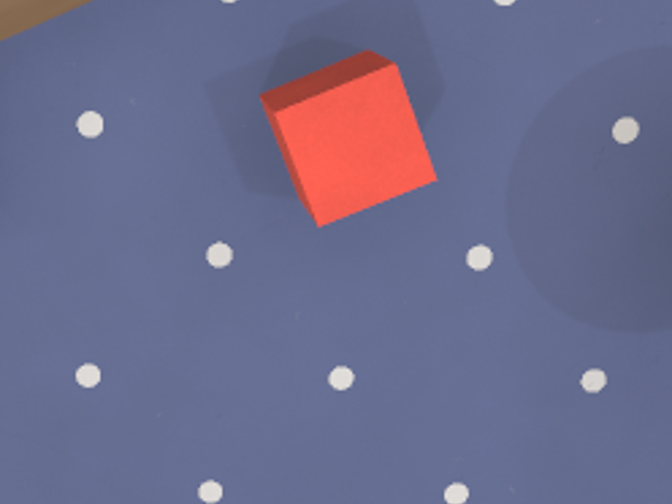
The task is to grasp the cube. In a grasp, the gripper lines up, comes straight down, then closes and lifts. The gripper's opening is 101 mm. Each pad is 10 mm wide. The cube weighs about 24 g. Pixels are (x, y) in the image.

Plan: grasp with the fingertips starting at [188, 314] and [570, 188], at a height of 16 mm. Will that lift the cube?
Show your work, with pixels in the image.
Way in: clear.
Between the pads: nothing. They close 11 mm to the side of it.
Answer: No.
